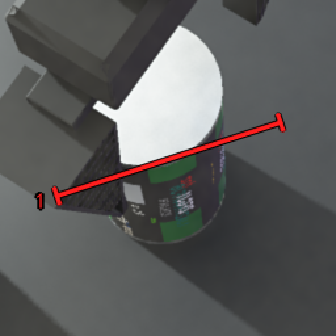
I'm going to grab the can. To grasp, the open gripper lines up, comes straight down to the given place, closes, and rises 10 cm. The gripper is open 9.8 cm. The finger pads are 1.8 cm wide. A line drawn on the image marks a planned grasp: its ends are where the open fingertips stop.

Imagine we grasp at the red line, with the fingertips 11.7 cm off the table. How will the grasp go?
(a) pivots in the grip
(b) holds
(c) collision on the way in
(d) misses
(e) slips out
e
